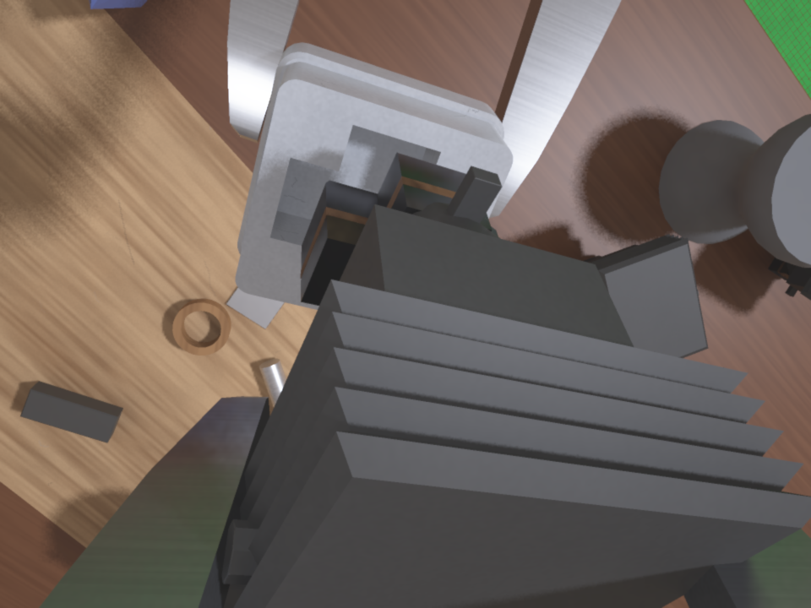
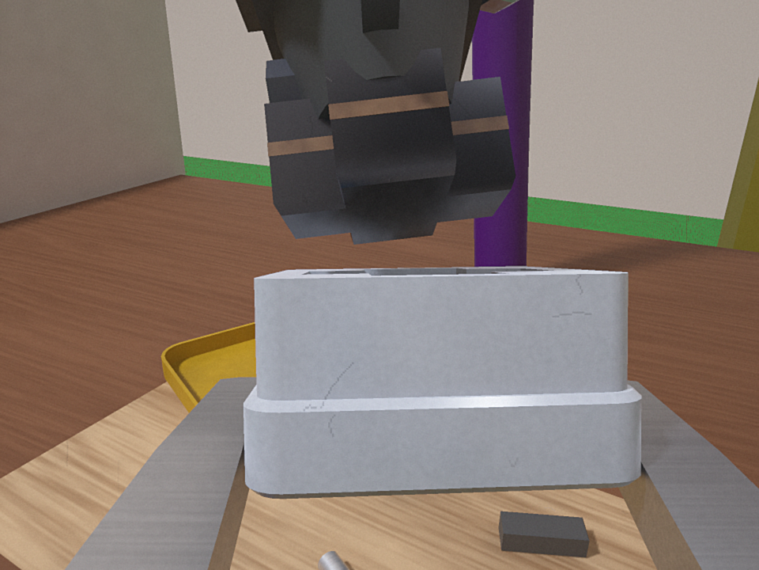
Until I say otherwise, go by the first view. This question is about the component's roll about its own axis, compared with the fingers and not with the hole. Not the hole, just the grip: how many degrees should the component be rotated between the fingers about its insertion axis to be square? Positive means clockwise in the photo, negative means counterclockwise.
-20.7°
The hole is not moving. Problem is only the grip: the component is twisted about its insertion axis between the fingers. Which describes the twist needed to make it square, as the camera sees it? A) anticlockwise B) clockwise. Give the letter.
A
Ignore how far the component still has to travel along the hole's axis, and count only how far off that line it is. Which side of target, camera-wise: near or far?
Near.
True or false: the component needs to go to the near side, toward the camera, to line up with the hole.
False
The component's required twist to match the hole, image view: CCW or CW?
CCW
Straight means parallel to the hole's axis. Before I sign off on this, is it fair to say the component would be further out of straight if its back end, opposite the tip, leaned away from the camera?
Yes
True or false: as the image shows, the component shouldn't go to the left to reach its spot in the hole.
False
